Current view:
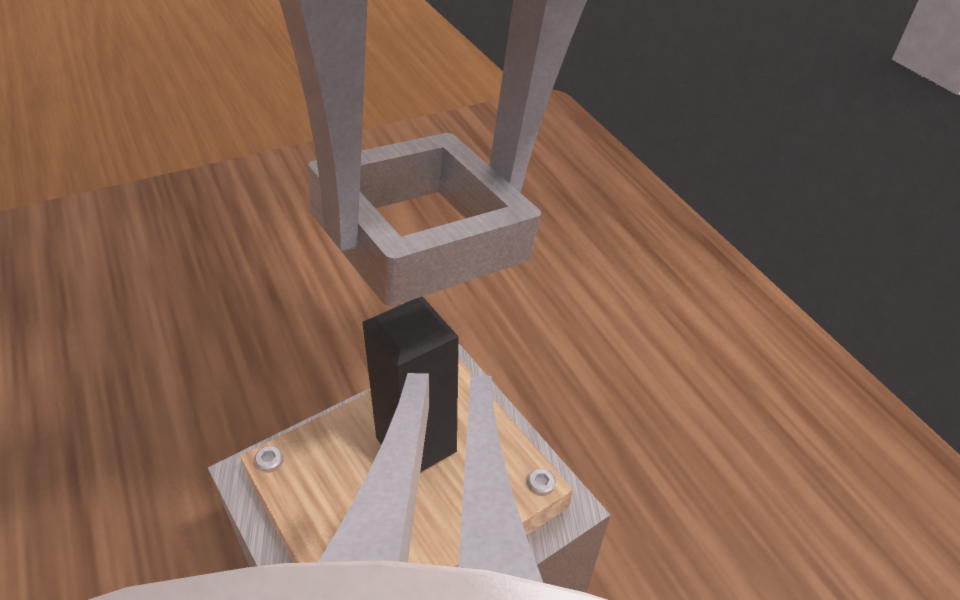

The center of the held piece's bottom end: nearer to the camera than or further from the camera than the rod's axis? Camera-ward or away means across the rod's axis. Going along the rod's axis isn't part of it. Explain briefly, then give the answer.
Bottom at [419, 234], rod at [409, 322]
Gap along the axis ≈ 25.5 mm
Pushed straight on, it lands at [423, 331]
Its miss has a component of 9.3 px nearer to the camera
Scale that way ≈ 3.57 px/mm
Offset = 9.3 / 3.57 = 2.6 mm
Final answer: Nearer
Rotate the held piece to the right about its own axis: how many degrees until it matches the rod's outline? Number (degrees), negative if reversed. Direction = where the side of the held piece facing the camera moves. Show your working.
Across its bottom, its midline runs from [344, 256] to [487, 215]
Matched to the rod, that would run from [344, 257] to [486, 215]
So it's rolled about 1° to the left
Final answer: 1
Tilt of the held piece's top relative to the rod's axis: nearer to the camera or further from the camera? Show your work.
Bottom at [419, 234]
10 mm back along its center line: [424, 187]
If it were straight, that would be at [418, 189]
The difference has a component of 2.0 px further from the camera
At about 3.53 px/mm, that's 2.0 / 3.53 = 0.6 mm
Its top leans asin(0.6 / 10) = 3° that way, so its bottom points nearer to the camera
Final answer: Further
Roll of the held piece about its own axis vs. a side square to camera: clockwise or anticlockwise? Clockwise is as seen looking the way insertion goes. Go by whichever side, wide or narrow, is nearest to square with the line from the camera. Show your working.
Across its bottom, its midline runs from [344, 256] to [487, 215]
Square to the camera, that would run from [335, 226] to [501, 243]
So it's rolled about 34° anticlockwise
Final answer: Anticlockwise
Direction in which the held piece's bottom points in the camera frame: [-0.13, 0.75, 0.65]
